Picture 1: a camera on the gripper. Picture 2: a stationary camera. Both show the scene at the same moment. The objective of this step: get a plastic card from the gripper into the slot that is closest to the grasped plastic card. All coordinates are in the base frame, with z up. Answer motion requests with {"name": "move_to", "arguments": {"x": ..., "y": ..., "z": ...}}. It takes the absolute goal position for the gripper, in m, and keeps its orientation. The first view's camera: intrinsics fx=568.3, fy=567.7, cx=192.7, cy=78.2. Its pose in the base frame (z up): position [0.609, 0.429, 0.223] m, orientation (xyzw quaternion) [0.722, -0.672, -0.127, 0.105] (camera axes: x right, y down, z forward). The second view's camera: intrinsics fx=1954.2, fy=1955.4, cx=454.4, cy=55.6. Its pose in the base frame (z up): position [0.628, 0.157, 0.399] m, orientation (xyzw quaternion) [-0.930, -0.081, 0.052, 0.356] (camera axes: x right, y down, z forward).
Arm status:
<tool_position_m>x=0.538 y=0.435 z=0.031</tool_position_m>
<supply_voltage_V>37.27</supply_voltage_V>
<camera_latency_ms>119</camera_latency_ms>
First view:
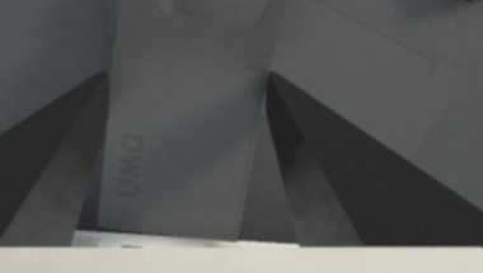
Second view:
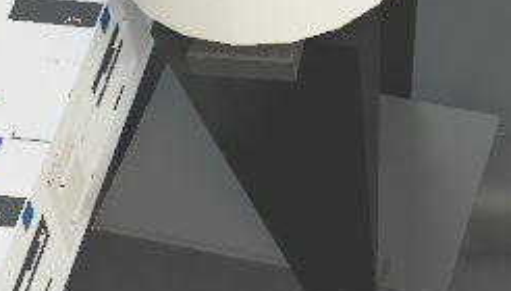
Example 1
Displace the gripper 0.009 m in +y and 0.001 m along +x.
{"name": "move_to", "arguments": {"x": 0.539, "y": 0.444, "z": 0.031}}

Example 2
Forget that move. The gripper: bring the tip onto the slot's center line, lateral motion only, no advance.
{"name": "move_to", "arguments": {"x": 0.538, "y": 0.434, "z": 0.031}}
